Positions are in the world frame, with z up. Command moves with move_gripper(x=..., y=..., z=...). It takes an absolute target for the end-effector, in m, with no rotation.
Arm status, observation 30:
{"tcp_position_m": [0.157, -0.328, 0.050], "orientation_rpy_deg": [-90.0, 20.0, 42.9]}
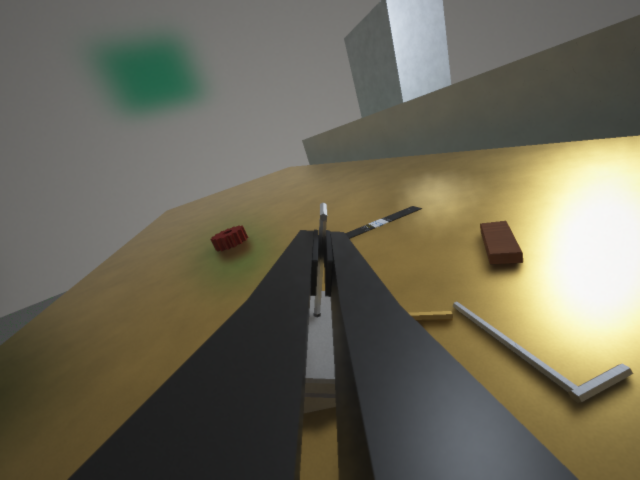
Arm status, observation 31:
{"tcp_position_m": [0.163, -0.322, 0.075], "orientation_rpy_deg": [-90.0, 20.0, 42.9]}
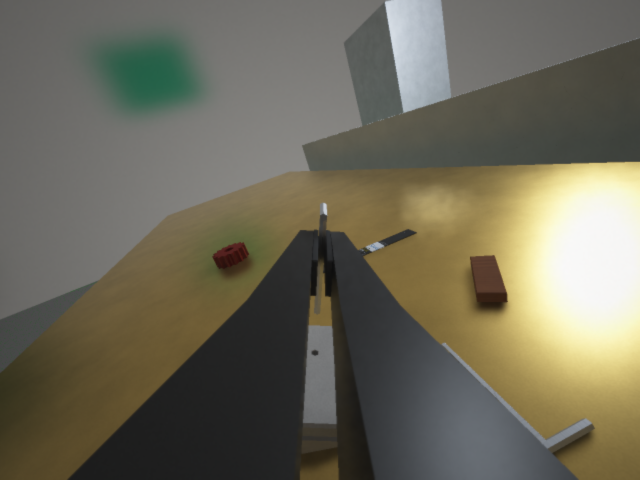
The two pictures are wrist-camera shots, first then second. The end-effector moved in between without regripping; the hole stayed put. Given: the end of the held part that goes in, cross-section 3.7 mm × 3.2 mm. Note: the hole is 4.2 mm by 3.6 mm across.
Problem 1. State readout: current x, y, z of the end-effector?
[0.163, -0.322, 0.075]
